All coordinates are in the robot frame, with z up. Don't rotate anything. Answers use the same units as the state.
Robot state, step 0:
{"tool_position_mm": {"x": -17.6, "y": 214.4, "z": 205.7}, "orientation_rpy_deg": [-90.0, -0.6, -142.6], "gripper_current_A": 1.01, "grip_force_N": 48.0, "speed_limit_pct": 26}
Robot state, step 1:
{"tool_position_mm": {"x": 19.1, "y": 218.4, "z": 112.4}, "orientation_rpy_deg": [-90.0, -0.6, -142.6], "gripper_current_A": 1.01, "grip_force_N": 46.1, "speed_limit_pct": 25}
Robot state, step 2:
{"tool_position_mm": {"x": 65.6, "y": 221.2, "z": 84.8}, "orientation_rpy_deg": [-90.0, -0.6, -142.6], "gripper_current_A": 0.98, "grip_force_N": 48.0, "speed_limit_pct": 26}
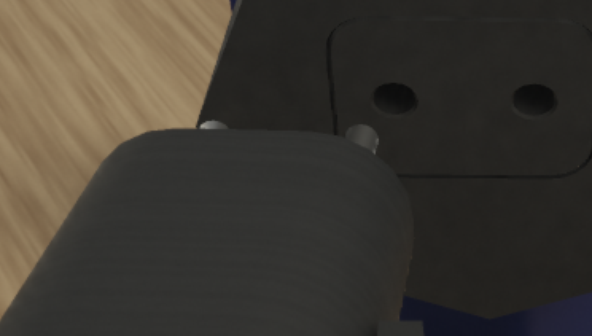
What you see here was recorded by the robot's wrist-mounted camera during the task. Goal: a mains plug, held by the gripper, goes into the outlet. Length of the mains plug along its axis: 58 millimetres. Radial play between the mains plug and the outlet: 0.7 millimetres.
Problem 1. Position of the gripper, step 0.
{"x": -17.6, "y": 214.4, "z": 205.7}
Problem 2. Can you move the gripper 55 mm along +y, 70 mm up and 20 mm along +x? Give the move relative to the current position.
{"x": 20.0, "y": 55.0, "z": 70.0}
